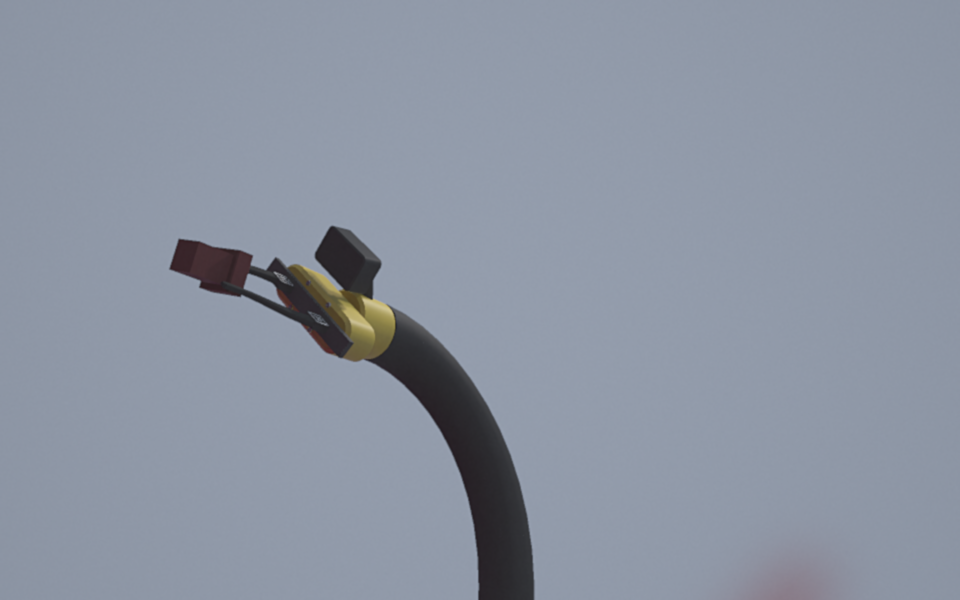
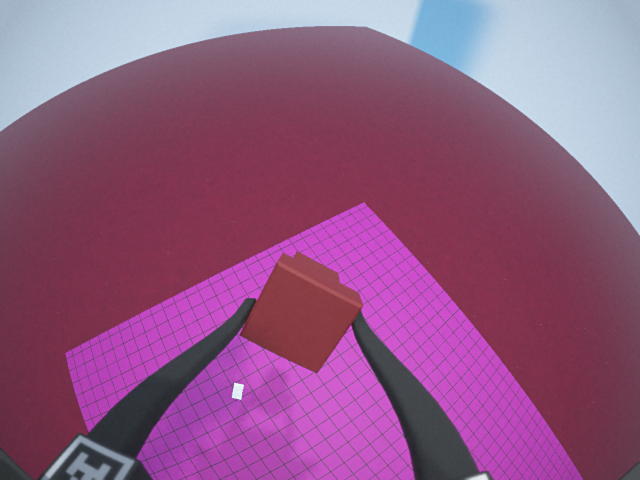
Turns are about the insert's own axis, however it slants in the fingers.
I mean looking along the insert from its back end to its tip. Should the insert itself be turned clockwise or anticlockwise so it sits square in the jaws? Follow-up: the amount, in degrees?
29 degrees anticlockwise
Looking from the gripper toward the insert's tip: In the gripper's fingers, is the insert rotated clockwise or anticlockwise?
Clockwise
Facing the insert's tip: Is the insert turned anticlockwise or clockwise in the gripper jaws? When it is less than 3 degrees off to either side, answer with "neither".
Anticlockwise
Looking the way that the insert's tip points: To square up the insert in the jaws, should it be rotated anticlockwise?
Yes
